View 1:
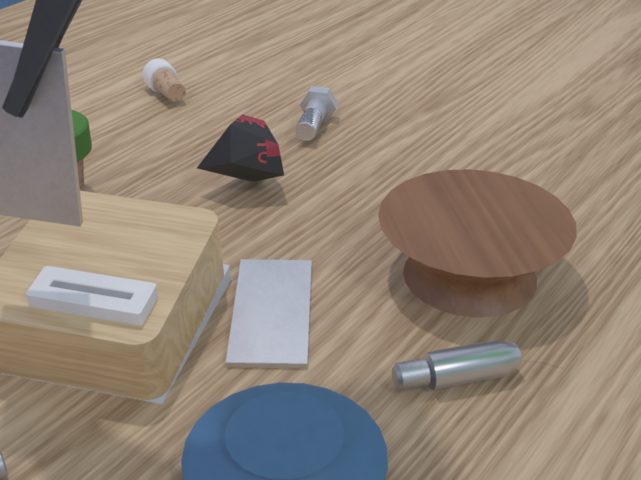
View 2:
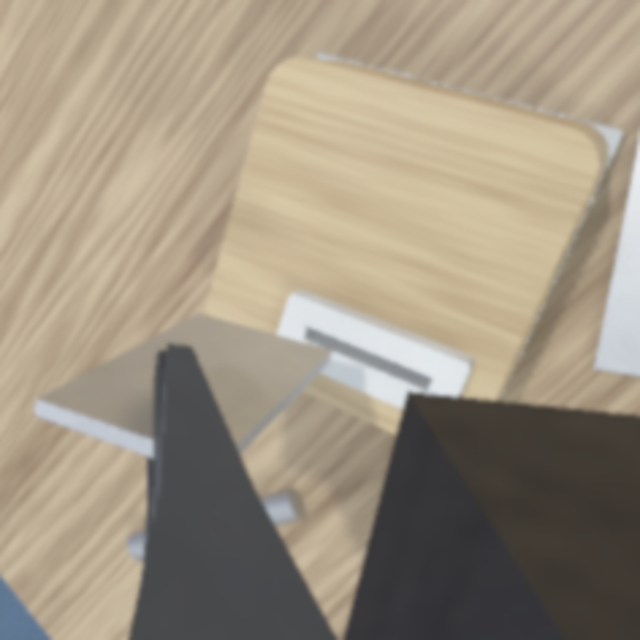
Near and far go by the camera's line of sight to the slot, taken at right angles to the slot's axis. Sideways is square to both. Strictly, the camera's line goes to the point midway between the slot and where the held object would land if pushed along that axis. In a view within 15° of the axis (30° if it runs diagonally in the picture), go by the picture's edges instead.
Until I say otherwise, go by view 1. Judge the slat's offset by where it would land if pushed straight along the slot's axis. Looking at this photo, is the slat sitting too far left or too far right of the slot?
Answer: It's sitting too far left.

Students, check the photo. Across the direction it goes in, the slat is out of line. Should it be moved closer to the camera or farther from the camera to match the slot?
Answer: Closer

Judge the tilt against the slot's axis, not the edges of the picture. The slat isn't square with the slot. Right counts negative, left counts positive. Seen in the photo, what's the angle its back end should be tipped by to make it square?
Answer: 5.6°

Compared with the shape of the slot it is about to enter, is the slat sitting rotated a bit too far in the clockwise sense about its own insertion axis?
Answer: No

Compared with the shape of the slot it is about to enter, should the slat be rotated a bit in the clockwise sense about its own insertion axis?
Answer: Yes
